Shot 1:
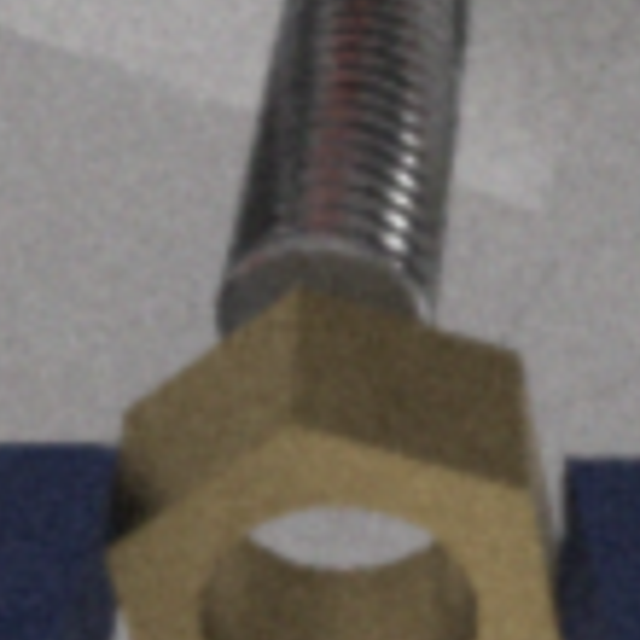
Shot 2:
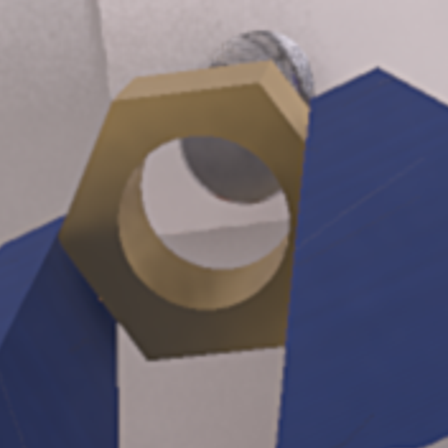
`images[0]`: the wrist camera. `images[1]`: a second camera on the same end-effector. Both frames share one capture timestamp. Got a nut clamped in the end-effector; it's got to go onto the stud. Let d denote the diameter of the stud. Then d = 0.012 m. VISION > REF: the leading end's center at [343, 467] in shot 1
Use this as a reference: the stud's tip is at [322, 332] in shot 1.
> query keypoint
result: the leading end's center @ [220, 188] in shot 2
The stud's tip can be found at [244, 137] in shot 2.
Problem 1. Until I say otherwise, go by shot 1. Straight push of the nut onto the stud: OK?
Not yet. Swing the nut's rear end 5 degrees left and 2 degrees farther from the camera, pivoting on its leading end. Move the nut 2.1 mm left and 1.7 mm farther from the camera. Then push it straight on.
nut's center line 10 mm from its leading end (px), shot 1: [339, 614]
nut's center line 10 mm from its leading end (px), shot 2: [203, 221]
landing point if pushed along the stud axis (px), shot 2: [228, 164]
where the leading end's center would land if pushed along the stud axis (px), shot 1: [365, 313]
